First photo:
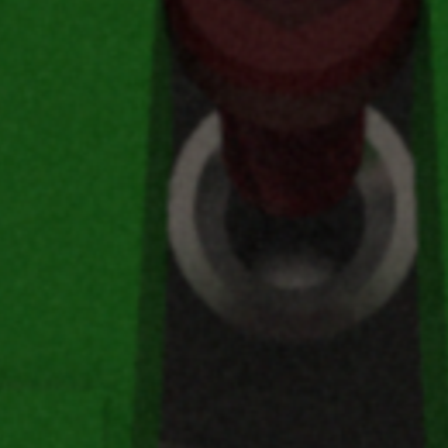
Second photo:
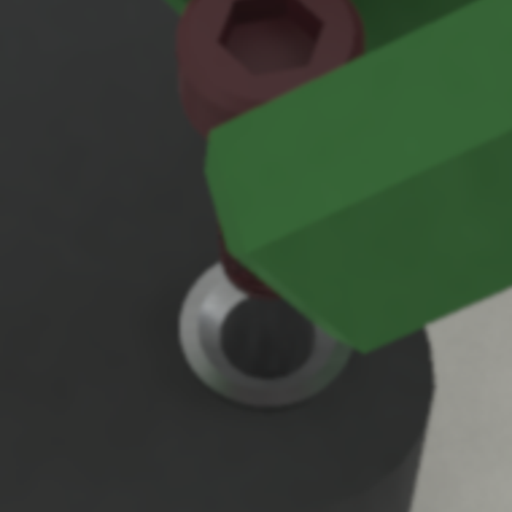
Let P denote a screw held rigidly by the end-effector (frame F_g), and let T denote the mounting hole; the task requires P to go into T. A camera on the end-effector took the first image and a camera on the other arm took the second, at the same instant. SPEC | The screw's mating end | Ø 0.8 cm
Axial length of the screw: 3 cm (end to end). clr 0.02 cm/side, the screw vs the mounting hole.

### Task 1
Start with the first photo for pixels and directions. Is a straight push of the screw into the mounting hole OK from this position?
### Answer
Yes. It's lined up and straight, so guide it straight in.
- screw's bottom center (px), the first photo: [293, 148]
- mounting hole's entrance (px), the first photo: [295, 208]
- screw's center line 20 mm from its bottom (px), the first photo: [292, 29]
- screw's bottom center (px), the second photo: [268, 258]
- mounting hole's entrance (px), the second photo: [267, 326]
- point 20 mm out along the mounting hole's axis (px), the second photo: [269, 205]
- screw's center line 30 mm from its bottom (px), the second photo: [270, 34]
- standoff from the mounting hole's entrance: 12.0 mm
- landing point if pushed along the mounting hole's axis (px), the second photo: [267, 327]
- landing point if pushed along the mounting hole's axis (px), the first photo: [293, 207]
